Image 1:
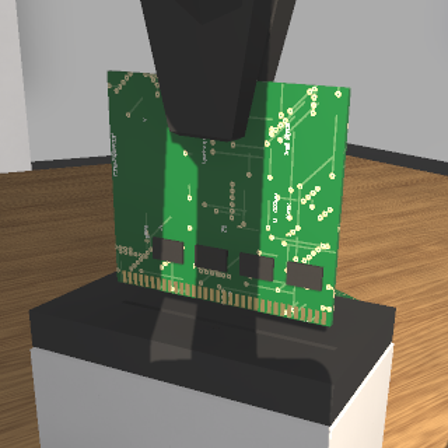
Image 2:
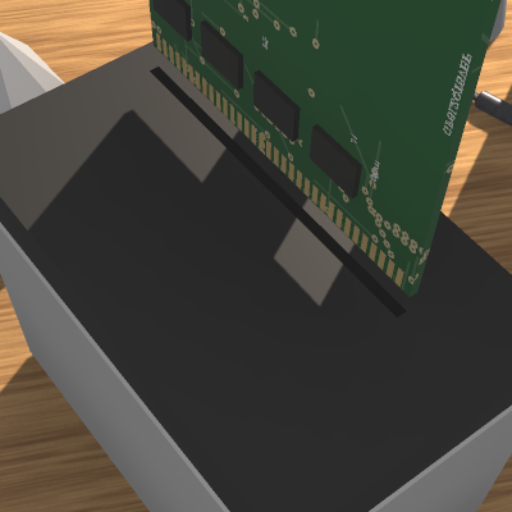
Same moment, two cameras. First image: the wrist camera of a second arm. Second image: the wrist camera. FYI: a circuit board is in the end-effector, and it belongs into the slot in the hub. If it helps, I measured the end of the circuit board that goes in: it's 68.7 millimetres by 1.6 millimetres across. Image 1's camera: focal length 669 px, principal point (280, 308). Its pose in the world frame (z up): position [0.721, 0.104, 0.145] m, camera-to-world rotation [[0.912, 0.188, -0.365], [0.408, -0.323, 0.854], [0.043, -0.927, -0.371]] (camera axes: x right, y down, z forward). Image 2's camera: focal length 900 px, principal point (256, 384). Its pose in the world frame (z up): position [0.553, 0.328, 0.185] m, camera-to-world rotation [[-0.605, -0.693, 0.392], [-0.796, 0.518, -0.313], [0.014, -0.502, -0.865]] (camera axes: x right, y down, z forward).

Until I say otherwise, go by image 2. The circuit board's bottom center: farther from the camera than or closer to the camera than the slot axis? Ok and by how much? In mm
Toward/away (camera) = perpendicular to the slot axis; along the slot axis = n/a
Closer, 1.0 mm
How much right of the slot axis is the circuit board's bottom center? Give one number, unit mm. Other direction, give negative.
1.0
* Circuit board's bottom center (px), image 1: (218, 302)
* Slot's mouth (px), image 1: (222, 323)
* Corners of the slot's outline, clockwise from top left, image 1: (123, 303), (127, 300), (334, 346), (331, 349)
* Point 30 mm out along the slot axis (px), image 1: (223, 221)
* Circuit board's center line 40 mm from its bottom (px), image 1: (219, 160)
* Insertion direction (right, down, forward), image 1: [-0.04, 0.93, 0.37]
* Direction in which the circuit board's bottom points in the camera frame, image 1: [-0.04, 0.93, 0.37]
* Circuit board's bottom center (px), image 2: (273, 158)
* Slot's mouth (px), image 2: (267, 180)
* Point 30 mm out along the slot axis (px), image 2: (272, 34)
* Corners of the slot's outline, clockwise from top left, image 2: (151, 73), (161, 68), (403, 307), (393, 314)
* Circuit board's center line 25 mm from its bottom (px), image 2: (279, 31)
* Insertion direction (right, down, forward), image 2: [-0.01, 0.50, 0.86]
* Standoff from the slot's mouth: 6.4 mm
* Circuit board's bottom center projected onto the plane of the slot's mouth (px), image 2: (272, 185)
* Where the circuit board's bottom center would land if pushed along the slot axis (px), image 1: (218, 322)
